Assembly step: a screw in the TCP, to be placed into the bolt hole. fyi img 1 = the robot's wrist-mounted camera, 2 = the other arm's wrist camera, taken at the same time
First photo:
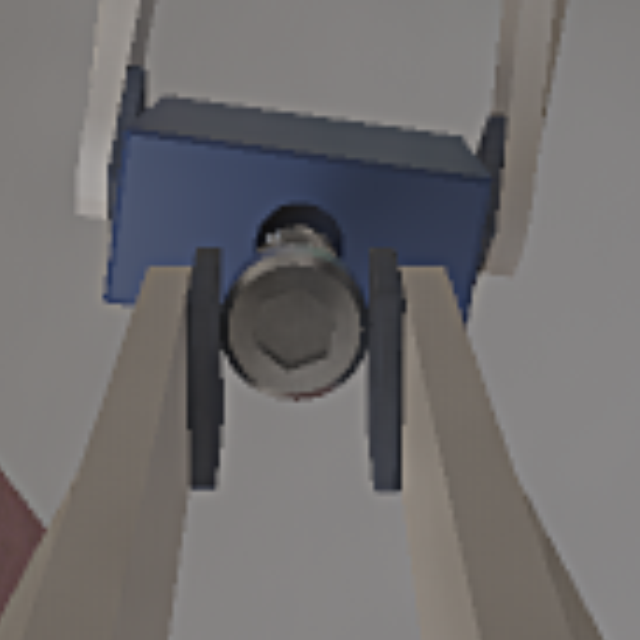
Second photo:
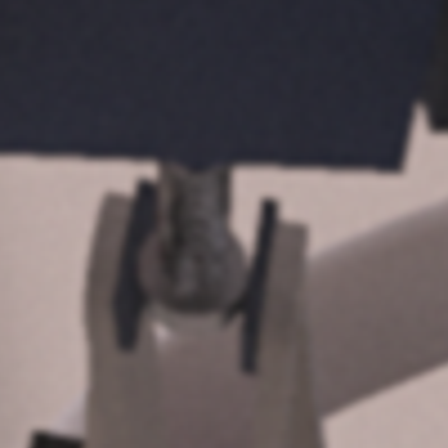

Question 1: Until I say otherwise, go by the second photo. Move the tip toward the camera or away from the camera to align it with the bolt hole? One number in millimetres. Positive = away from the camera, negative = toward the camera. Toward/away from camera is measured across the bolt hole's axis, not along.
0.0
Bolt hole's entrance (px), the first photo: (299, 246)
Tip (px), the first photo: (296, 264)
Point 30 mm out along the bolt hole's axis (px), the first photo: (293, 300)
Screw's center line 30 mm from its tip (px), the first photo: (294, 325)
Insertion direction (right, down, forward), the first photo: [0.13, -0.18, 0.97]
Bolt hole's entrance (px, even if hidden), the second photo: (198, 79)
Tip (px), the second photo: (195, 140)
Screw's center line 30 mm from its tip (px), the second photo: (193, 283)
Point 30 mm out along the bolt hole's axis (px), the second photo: (192, 235)
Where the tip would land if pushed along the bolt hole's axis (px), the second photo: (198, 79)
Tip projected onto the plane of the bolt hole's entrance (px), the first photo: (298, 246)
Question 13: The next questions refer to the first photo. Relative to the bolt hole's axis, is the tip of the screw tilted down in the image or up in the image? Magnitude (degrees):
0°
